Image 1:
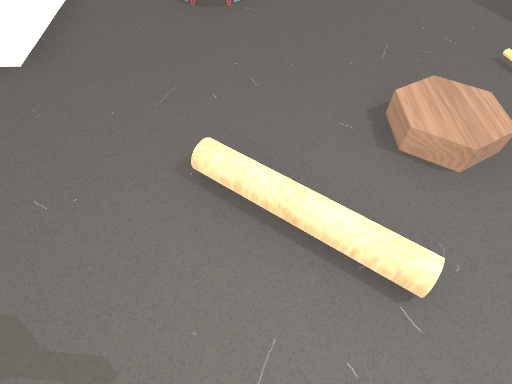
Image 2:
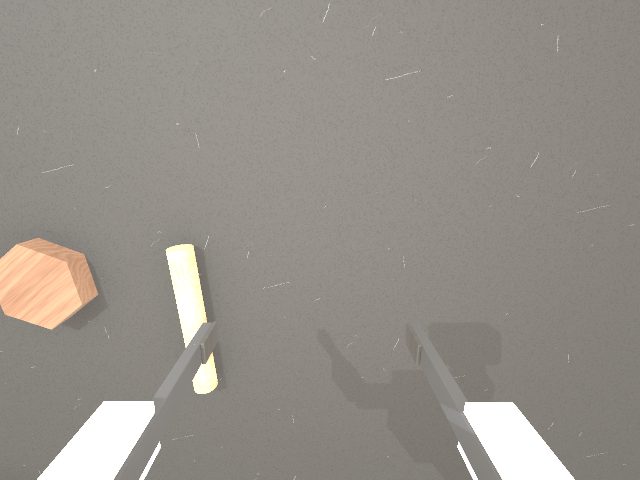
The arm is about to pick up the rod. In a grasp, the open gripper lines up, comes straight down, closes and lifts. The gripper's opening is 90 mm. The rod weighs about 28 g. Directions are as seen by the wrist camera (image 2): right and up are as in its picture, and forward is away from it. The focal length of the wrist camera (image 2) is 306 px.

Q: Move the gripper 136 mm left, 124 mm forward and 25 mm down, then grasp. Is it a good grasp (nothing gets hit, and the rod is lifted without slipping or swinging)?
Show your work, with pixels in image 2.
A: Open fingertips: [110, 318] and [213, 318]
Their height above the table: 8 mm
Way in: clear.
The fingers overlap it by 13 mm from their tips.
Width at the pads: 20 mm
Once gripped, the pads press on it head-on.
Weight: about 28 g
Center of mass: [193, 321], 1 mm horizontally from the middle of where it's gripped
The pads can hold that.
Answer: Yes.

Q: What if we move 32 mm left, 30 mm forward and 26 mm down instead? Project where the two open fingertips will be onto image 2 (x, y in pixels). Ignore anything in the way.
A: [180, 359] and [336, 360]

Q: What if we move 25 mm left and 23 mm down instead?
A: [164, 377] and [352, 378]
